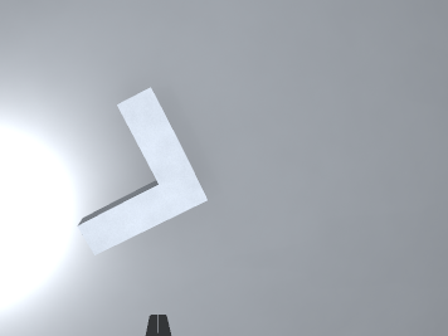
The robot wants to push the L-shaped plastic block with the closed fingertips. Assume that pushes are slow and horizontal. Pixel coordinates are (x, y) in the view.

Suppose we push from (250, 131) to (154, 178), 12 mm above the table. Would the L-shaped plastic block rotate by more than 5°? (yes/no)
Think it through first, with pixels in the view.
In the view, it goes mostly left.
The center of mass is at (146, 180).
The push's line passes through the center of mass.
Pushing left, through the center of mass, slides it with almost no turn.
Answer: no
